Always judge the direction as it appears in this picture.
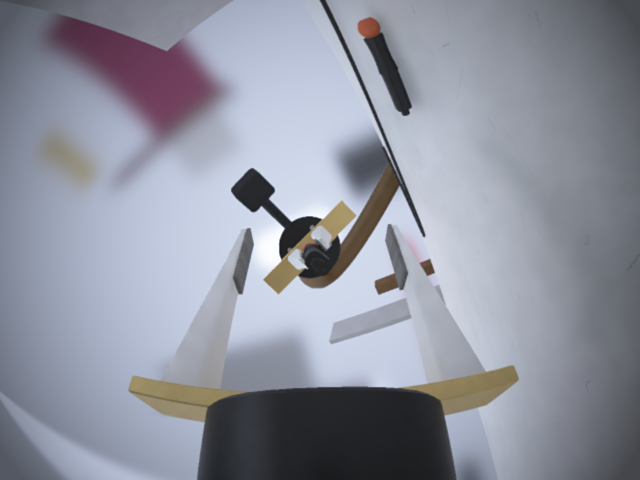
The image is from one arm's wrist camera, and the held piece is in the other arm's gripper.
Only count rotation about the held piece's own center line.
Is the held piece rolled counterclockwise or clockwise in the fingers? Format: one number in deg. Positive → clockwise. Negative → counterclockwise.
-10
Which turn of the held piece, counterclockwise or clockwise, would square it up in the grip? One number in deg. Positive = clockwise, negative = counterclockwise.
10
